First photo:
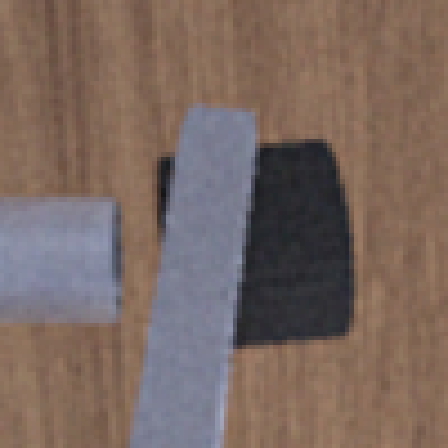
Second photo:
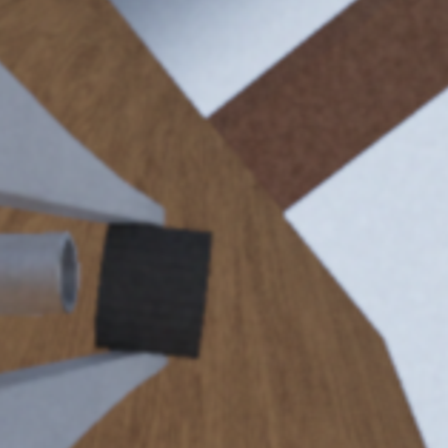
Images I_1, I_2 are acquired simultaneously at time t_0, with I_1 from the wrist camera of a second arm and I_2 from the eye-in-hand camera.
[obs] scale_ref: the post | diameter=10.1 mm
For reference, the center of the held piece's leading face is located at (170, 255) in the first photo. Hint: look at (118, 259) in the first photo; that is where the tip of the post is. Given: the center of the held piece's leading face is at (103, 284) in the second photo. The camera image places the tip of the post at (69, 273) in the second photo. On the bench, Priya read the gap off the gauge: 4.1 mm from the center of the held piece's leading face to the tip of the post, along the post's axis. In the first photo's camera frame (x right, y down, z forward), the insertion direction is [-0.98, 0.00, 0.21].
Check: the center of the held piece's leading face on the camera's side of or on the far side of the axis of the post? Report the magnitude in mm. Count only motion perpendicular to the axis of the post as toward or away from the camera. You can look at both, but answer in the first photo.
Far side, 1.5 mm

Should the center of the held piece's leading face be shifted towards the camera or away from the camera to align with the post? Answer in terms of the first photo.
Towards

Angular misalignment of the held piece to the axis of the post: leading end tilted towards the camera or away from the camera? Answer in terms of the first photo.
Towards

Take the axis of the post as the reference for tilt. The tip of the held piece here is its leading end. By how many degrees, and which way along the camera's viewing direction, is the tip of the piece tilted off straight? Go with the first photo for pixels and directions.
8.1° toward the camera
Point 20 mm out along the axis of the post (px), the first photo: (376, 259)
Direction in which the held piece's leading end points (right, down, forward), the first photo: [-0.99, 0.11, 0.07]
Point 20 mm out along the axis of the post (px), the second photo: (229, 270)
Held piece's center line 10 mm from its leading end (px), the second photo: (182, 293)
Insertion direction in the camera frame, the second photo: [-1.00, 0.02, 0.05]
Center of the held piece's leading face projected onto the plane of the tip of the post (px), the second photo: (70, 284)
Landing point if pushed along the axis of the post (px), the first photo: (119, 255)
